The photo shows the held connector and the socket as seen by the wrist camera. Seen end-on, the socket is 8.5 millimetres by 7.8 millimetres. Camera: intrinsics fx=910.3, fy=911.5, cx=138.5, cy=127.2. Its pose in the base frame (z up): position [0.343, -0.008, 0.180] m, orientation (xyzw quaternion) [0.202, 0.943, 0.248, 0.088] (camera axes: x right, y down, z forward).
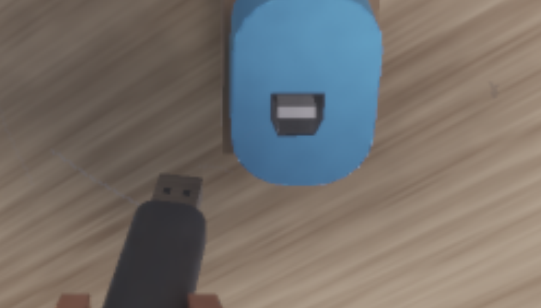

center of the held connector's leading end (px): (181, 191)
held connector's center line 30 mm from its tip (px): (151, 296)
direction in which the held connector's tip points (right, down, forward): [0.19, -0.49, 0.85]
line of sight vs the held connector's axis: 35.0°
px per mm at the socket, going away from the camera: 5.0
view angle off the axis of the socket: 29.9°

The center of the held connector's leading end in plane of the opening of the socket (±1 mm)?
yes
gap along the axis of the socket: 0.6 mm
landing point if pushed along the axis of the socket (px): (181, 189)

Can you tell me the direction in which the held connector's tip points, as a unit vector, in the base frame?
[-0.12, 0.06, -0.99]

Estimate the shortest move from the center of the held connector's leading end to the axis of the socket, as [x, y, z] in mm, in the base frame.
[-25.1, -6.6, 0.0]

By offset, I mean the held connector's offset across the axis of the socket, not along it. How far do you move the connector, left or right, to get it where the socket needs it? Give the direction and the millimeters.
21.5 mm right

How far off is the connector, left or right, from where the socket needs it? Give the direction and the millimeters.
21.5 mm left

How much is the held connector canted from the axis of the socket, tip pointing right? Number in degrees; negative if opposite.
7.4

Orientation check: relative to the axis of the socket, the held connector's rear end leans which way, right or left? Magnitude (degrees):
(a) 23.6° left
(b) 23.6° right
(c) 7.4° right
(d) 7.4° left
d

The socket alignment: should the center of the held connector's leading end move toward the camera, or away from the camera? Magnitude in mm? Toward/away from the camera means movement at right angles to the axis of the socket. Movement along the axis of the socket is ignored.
toward, 14.6 mm

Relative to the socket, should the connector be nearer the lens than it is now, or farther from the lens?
Nearer

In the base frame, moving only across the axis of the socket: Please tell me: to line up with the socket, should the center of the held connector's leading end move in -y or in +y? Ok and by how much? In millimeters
-y, 6.6 mm

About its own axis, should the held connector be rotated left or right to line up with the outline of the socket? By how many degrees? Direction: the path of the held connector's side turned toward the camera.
left, 2.4°
